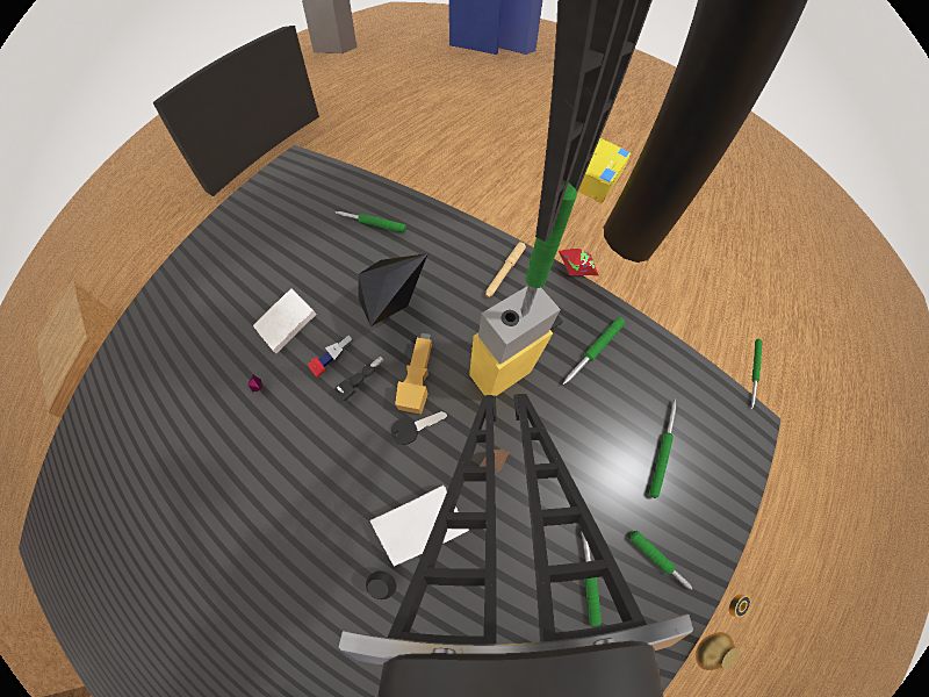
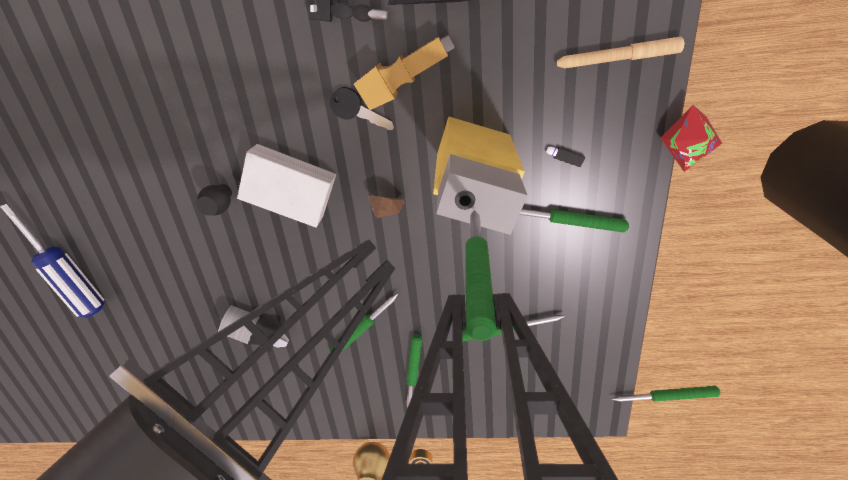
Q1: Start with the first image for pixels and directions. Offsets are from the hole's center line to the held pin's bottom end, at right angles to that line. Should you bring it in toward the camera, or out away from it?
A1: In toward the camera

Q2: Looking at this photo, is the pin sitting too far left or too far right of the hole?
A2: It's sitting too far right.
